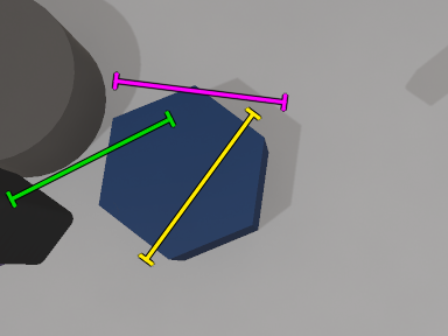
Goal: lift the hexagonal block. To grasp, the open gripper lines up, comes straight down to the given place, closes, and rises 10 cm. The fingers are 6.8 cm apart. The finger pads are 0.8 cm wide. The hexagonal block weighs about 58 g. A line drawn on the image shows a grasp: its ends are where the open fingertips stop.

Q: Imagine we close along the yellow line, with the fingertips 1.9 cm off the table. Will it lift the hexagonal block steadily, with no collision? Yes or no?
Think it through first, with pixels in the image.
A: Open fingertips: (146, 259) and (253, 113)
Way in: clear.
The fingers overlap it by 0.5 cm from their tips.
Width at the pads: 5.6 cm
Once gripped, the pads press on it head-on.
Weight: about 58 g
Center of mass: (189, 177), 0.7 cm horizontally from the middle of where it's gripped
The pads can hold that.
Answer: Yes
